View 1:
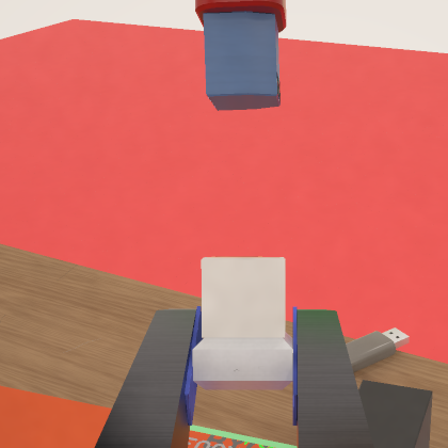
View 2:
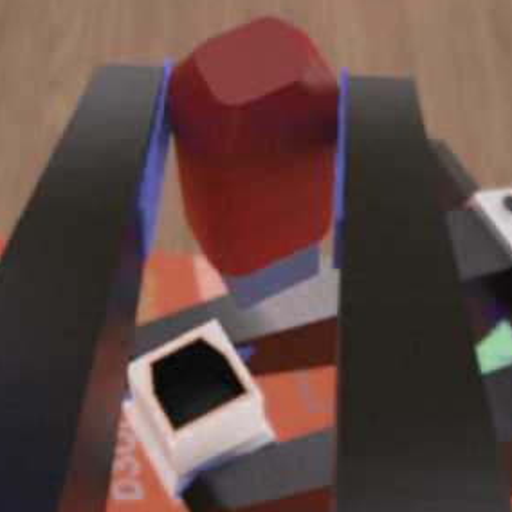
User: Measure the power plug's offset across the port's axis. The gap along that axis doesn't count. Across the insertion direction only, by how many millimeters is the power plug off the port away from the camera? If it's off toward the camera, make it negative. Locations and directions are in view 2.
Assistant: +6 mm
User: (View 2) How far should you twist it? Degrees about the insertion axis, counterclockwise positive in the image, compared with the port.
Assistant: +3
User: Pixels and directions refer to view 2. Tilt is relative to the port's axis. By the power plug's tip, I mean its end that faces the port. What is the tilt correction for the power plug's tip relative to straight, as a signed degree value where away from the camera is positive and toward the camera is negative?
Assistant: -2°
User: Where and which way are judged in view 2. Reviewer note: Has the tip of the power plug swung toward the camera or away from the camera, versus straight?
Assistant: The tip has swung 2° away from the camera.
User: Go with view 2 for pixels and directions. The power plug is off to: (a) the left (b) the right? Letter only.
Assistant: b
